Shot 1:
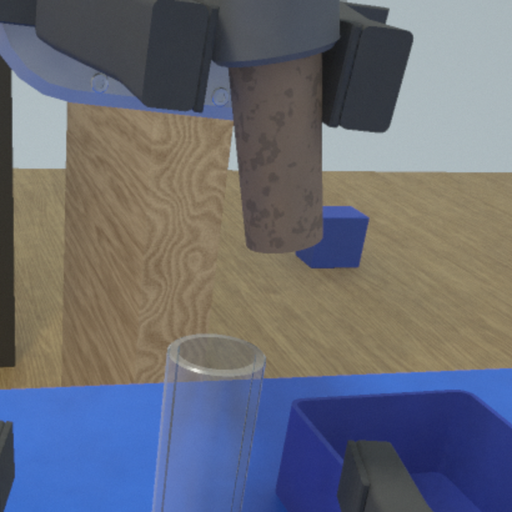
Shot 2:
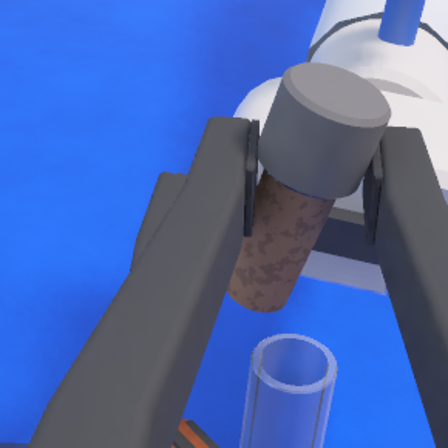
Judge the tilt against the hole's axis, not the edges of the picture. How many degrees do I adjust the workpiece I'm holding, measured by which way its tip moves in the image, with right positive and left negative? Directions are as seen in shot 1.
-12°

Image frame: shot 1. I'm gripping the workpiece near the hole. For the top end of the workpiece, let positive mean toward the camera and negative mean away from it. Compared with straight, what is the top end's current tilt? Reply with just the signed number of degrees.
3

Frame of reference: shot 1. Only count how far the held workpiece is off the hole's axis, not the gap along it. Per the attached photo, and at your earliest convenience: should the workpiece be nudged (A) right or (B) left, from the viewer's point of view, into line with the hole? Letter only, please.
B

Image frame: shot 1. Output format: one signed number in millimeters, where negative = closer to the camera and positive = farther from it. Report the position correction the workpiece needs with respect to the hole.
-5.6
